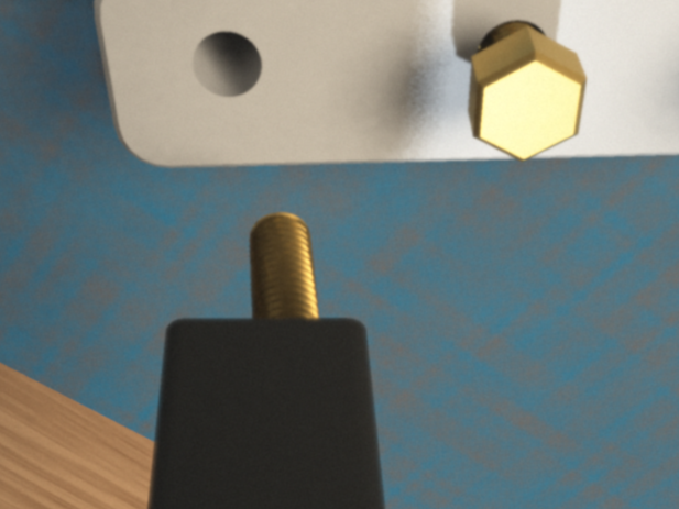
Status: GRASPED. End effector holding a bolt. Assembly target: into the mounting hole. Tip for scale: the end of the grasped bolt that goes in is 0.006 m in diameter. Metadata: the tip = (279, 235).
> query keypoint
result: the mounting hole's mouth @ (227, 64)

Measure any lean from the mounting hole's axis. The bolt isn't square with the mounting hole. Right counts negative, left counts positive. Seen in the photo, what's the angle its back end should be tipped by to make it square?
5.7°
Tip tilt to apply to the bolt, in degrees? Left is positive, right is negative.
-5.7°
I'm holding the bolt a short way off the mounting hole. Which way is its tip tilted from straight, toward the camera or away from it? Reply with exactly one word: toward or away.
toward
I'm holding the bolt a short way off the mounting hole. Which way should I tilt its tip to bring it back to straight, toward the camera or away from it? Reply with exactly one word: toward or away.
away
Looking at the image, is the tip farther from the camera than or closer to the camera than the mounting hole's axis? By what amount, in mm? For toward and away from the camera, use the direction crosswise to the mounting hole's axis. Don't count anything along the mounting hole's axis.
Farther, 10.1 mm
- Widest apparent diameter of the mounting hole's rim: 70 px
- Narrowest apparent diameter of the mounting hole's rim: 65 px
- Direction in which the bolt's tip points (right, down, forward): [-0.03, -0.70, 0.71]
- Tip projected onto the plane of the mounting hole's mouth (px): (285, 163)
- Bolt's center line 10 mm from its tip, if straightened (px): (274, 299)
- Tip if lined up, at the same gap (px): (213, 130)
